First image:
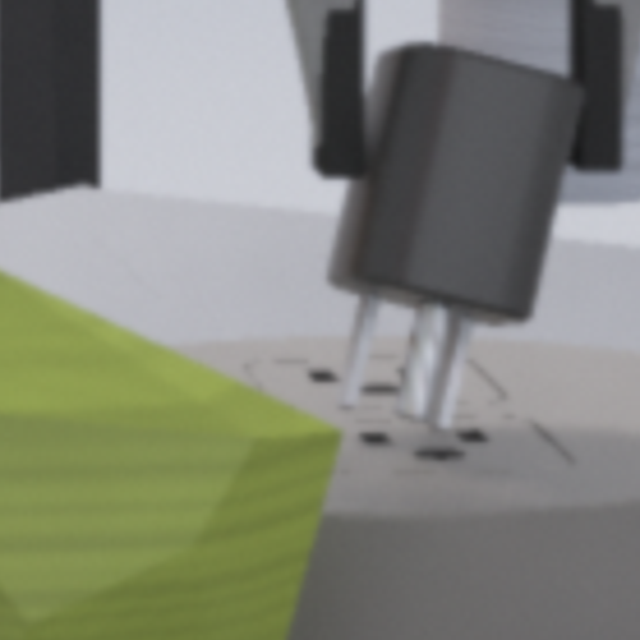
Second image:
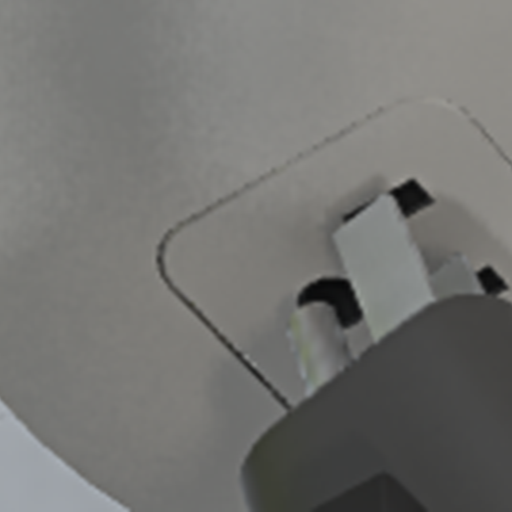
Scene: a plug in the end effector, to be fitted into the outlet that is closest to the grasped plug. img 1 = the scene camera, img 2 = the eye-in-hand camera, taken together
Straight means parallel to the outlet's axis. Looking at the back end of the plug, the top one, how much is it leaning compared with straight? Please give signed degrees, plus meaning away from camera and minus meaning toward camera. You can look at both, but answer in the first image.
+14°
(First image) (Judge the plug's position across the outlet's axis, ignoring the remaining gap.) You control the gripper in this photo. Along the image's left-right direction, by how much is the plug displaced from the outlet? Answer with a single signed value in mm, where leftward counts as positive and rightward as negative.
+4.0 mm
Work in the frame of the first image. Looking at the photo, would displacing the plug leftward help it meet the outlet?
No
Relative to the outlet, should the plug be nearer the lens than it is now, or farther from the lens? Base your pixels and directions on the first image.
Farther
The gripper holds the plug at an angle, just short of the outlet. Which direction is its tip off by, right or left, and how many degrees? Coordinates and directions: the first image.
Left, 12 degrees
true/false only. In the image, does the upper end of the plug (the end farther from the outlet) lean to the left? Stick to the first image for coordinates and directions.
false
